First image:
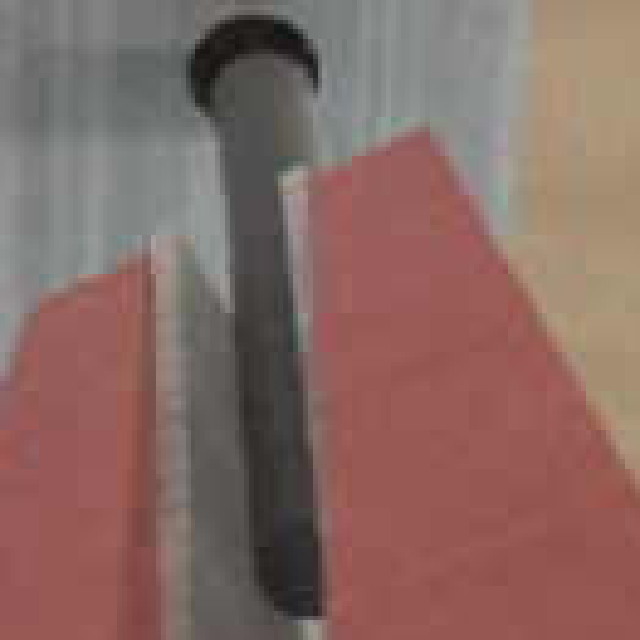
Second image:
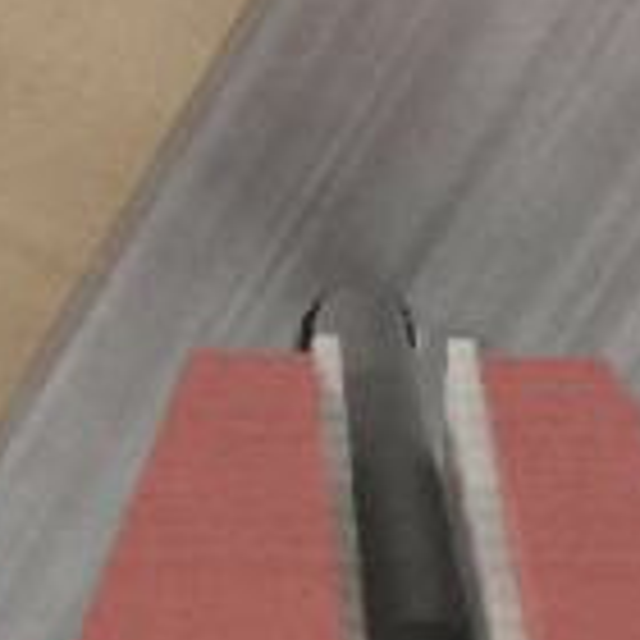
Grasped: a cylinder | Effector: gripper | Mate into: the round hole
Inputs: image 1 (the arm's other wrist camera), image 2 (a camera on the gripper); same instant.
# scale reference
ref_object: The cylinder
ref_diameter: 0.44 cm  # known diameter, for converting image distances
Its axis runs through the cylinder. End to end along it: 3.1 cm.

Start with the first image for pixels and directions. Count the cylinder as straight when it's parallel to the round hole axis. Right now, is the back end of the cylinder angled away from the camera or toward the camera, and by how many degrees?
Away from the camera, 2.8 degrees

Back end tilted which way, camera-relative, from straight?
Away from the camera.

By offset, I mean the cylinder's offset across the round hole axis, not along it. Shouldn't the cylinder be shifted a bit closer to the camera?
Yes
